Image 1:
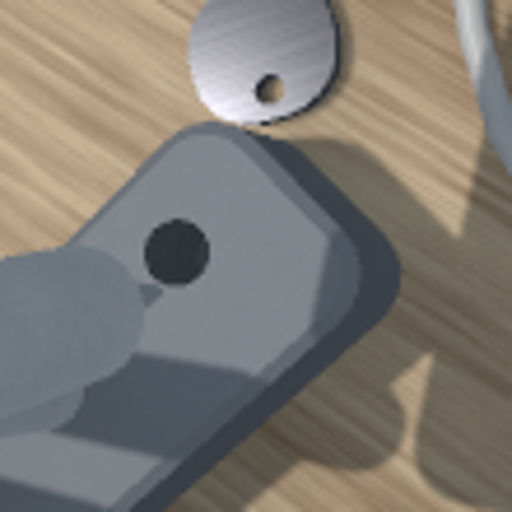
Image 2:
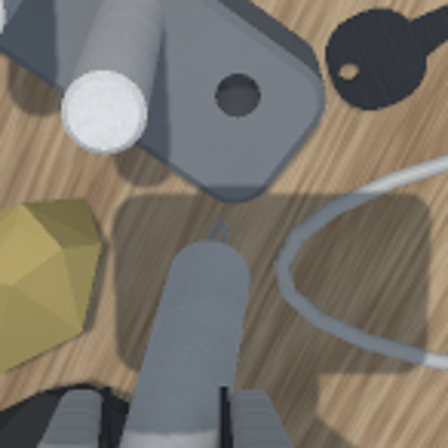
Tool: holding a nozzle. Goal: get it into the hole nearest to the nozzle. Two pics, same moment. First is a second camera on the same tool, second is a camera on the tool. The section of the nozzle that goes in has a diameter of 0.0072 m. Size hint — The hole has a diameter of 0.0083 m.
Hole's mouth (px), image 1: (176, 253)
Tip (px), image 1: (155, 291)
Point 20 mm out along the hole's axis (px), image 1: (116, 249)
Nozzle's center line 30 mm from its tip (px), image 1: (42, 324)
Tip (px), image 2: (221, 221)
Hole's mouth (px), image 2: (237, 95)
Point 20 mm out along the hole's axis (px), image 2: (238, 126)
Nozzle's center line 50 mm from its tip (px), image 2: (189, 367)
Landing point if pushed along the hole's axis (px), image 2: (222, 154)
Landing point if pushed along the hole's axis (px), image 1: (261, 291)
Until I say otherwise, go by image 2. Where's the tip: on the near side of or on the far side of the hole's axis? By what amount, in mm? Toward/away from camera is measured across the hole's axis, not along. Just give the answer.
Far side, 11.2 mm
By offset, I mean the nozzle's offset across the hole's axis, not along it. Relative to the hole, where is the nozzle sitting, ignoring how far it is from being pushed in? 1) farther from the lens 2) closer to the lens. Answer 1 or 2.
1
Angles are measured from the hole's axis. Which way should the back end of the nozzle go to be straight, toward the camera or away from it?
Toward the camera, by 3°.
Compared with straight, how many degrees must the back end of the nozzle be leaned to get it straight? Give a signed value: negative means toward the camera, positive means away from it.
-3°
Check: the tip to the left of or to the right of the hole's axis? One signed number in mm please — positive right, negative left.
-2.9
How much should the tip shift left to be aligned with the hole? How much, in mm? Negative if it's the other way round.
-2.9
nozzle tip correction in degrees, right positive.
-5
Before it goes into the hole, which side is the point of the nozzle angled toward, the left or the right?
It's angled toward the right.
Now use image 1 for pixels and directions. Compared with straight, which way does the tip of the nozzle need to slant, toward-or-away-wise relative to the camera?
Toward the camera
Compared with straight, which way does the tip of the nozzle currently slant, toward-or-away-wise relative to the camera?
Away from the camera
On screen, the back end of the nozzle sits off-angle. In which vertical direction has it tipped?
Down
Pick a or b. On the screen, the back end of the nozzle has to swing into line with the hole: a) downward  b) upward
b
